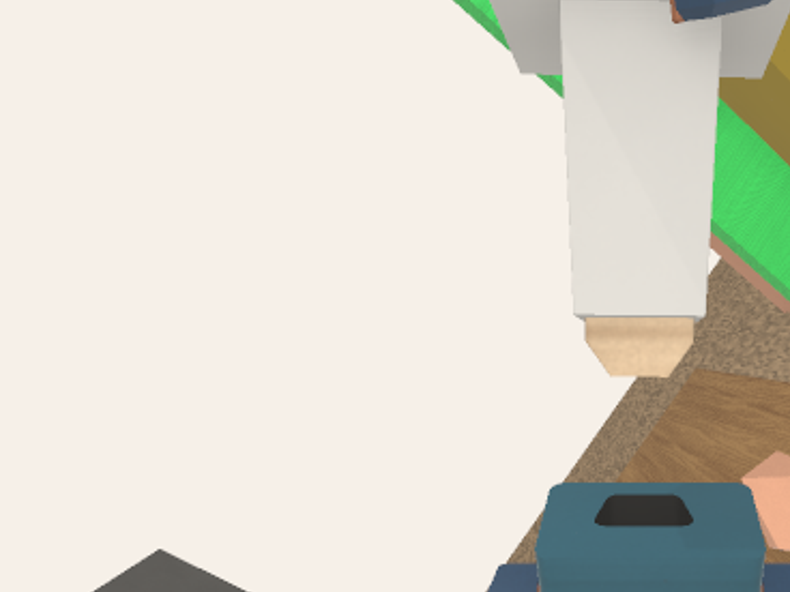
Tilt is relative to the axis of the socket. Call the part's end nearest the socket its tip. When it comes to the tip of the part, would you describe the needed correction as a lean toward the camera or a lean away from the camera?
Away

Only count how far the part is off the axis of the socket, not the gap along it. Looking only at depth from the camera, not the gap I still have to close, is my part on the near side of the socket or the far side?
It's on the near side.
